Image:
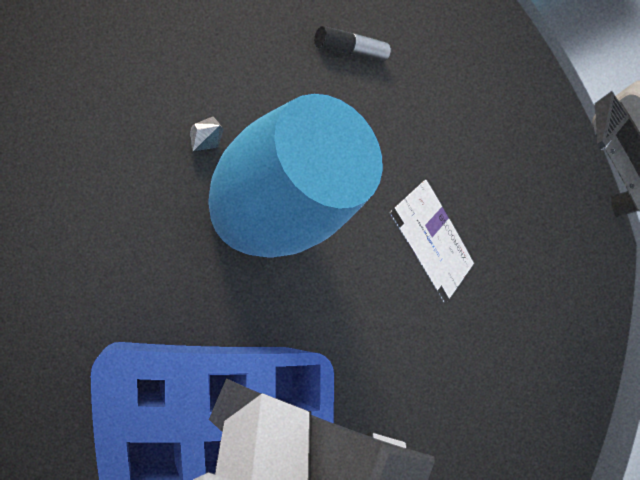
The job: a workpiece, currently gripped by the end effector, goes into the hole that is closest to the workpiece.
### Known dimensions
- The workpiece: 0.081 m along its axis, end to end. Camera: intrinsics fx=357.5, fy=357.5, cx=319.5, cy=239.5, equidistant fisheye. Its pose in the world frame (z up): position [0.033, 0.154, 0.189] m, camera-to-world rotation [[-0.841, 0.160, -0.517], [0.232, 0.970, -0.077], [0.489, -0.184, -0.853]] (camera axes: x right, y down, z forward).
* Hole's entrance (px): (228, 393)
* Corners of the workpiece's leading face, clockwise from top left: (226, 382), (259, 395), (245, 429), (211, 416)
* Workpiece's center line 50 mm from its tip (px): (309, 449)
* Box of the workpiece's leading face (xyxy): [211, 382, 259, 429]
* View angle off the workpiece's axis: 25°
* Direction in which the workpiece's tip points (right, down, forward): [-0.56, 0.18, 0.81]
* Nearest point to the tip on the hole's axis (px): (247, 408)
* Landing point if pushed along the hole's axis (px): (219, 391)
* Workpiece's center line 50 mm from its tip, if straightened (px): (294, 453)
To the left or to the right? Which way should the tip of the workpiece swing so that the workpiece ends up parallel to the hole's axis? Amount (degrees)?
Right, 5°
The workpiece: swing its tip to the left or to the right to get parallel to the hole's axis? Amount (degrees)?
Right, 5°
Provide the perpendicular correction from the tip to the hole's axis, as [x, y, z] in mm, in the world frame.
[-4.0, 2.2, 0.0]
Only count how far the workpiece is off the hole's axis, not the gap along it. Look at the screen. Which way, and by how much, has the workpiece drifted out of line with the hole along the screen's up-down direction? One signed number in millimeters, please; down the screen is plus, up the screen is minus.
-1.1 mm
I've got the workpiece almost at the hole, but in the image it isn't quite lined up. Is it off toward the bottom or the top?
top
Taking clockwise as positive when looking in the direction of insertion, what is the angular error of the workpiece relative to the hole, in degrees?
25°
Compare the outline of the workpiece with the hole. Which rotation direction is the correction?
Counterclockwise
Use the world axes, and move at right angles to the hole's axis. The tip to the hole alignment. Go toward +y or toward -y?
+y
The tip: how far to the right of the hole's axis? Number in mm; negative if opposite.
-4.4
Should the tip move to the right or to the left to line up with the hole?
Right
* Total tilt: 5°
